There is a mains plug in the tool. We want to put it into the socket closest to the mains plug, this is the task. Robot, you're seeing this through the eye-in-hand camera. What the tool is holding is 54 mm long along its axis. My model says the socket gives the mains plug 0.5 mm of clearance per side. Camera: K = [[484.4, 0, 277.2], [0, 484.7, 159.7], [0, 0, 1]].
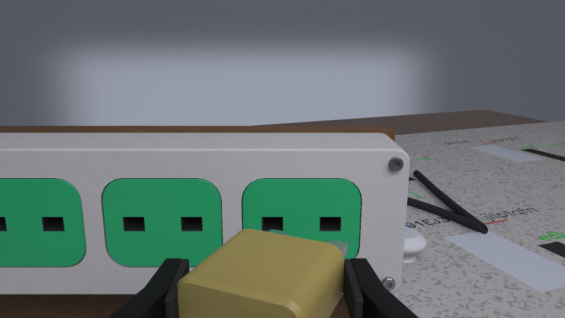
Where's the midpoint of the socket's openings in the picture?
(301, 224)
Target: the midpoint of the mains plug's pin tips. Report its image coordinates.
(308, 240)
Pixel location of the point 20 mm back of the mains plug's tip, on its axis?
(286, 265)
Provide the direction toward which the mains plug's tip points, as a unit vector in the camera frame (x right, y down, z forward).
[0.40, -0.25, 0.88]
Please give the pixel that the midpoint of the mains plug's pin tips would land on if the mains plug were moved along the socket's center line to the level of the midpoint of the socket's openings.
(306, 224)
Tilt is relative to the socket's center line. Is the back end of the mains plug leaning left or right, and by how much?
Left, 24°
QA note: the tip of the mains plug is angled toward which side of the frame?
Right
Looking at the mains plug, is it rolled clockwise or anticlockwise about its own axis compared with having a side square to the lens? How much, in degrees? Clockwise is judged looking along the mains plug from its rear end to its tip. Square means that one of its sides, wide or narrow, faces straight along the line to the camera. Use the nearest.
36° anticlockwise
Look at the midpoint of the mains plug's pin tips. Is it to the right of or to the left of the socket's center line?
right
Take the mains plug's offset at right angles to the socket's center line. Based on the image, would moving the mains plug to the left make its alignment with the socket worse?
No
